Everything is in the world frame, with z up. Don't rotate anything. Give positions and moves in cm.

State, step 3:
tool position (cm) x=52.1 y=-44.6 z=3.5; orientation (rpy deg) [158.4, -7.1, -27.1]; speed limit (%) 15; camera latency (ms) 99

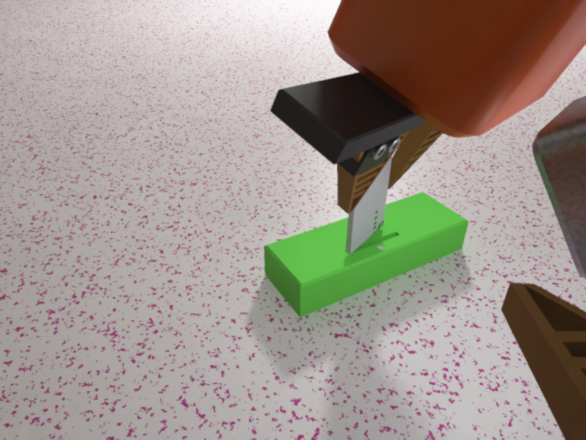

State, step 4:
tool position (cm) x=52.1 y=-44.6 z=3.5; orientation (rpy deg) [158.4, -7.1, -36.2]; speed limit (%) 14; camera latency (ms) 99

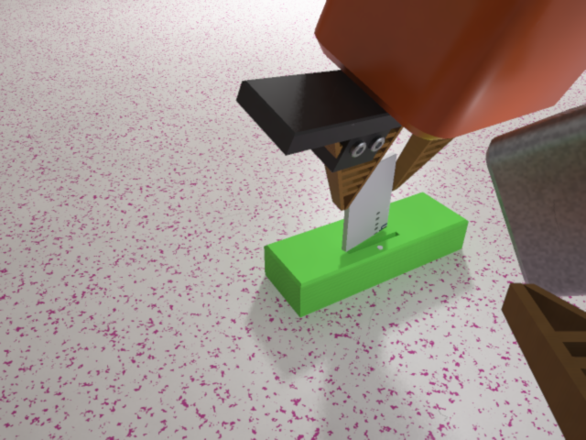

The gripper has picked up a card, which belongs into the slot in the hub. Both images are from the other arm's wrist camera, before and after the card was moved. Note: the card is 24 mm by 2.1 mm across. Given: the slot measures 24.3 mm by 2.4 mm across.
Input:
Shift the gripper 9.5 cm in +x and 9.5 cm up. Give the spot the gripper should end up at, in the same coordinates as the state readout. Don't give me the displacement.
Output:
x=61.6 y=-44.6 z=13.0
